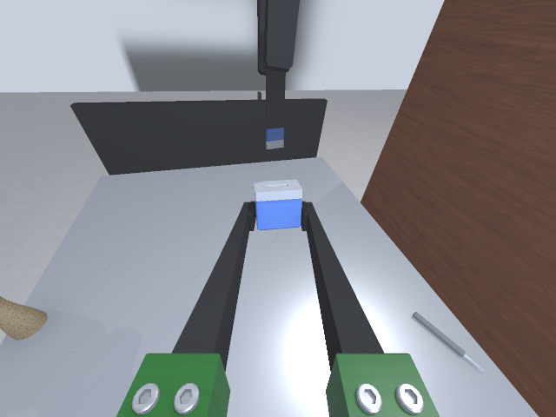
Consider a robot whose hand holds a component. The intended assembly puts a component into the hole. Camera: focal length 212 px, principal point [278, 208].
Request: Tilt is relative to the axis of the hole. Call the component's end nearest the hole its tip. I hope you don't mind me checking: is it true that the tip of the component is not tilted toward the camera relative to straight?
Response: Yes
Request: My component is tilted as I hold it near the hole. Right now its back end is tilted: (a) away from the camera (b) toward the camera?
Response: b
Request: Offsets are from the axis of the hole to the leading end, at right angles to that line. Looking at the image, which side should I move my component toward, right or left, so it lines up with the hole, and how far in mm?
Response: Right, 1.0 mm
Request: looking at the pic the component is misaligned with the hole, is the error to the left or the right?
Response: to the left
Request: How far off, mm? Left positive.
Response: 1.0 mm
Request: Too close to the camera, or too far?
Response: Too far.
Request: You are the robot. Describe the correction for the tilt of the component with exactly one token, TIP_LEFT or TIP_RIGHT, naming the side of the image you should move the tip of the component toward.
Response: TIP_RIGHT
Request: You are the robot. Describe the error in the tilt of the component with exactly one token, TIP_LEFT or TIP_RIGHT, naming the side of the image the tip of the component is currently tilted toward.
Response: TIP_LEFT
